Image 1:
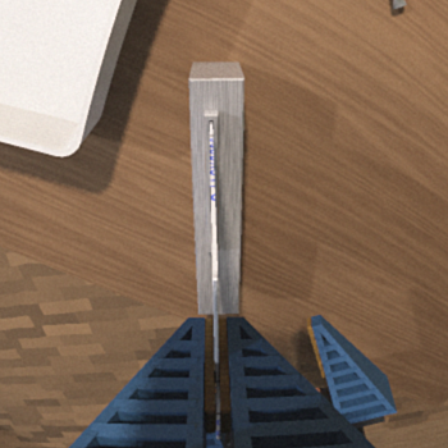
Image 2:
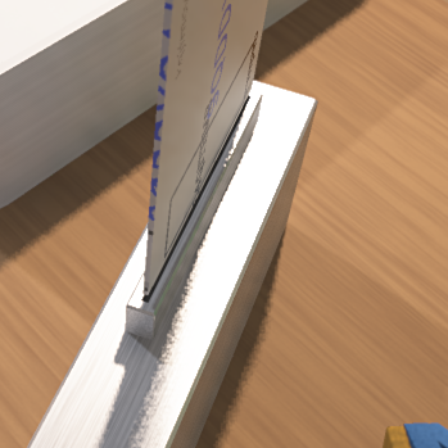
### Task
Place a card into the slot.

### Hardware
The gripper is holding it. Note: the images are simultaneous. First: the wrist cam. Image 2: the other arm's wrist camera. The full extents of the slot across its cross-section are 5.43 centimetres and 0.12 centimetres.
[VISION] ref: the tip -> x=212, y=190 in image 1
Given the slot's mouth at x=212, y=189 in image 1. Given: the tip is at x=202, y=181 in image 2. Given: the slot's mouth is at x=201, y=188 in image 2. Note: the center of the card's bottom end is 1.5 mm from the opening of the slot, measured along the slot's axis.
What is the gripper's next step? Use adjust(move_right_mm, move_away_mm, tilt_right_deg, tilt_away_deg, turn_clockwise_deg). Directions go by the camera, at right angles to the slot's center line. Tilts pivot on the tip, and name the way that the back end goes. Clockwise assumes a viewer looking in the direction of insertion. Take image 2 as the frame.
adjust(0.0, 0.0, 0, 0, 0)
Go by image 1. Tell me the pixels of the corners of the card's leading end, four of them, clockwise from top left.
x=209, y=125, x=212, y=125, x=214, y=247, x=211, y=247
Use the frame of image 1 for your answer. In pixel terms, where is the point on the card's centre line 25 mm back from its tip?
x=212, y=225
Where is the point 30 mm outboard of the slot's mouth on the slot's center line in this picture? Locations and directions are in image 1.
x=212, y=231
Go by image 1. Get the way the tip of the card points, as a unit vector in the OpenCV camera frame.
[-0.05, -0.63, 0.77]
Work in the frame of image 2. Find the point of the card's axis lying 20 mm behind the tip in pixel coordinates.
x=215, y=87
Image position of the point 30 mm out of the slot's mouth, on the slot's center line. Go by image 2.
x=221, y=39
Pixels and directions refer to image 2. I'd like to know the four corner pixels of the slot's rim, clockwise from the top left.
x=243, y=97, x=249, y=99, x=150, y=298, x=143, y=295
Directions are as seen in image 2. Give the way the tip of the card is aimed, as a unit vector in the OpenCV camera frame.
[-0.09, 0.56, 0.82]
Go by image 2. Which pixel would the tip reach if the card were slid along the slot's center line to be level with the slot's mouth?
x=201, y=188
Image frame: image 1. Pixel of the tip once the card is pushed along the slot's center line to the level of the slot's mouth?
x=212, y=189
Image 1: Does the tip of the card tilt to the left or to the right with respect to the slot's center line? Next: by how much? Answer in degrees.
0°
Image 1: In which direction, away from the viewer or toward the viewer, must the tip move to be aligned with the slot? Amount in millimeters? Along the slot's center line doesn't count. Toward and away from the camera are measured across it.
0 mm
